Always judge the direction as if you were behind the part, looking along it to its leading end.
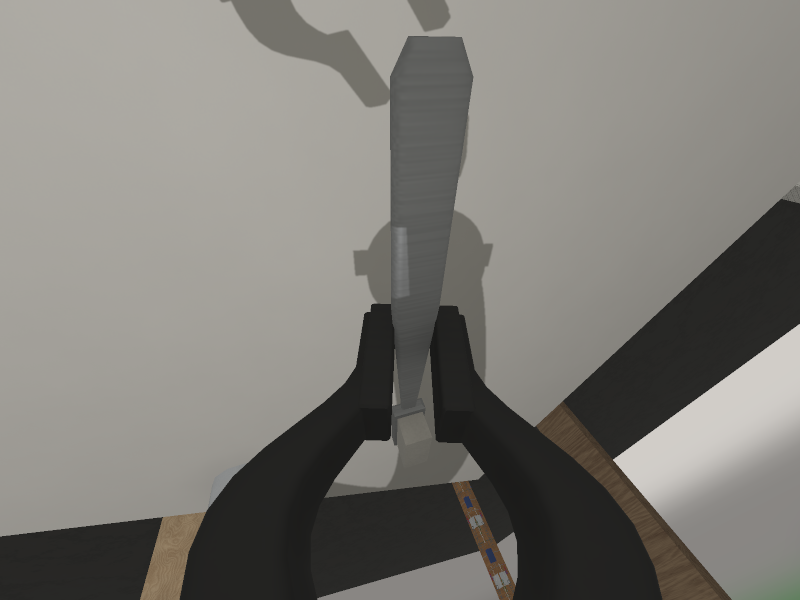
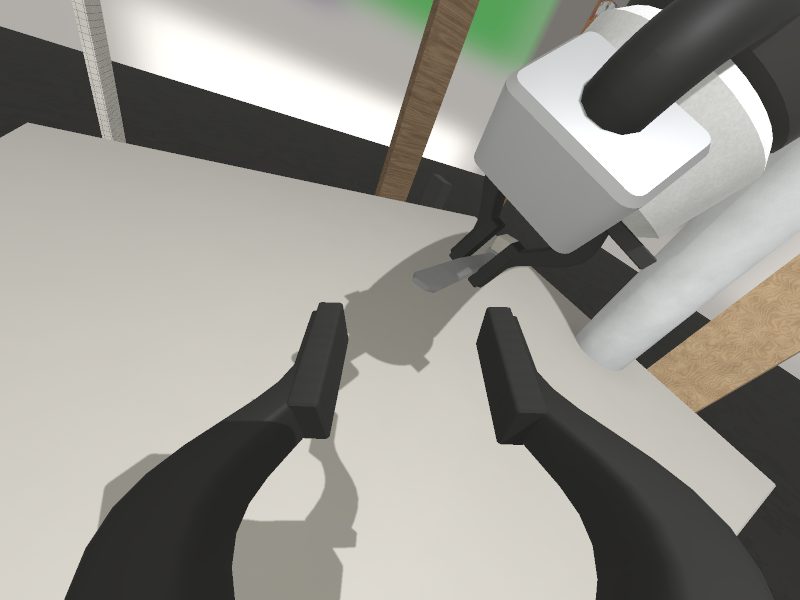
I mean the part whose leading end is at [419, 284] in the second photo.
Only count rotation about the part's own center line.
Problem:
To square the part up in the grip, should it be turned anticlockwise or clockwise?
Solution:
anticlockwise
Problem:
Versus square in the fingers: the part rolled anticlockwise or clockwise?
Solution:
clockwise
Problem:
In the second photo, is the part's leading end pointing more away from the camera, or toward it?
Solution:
toward
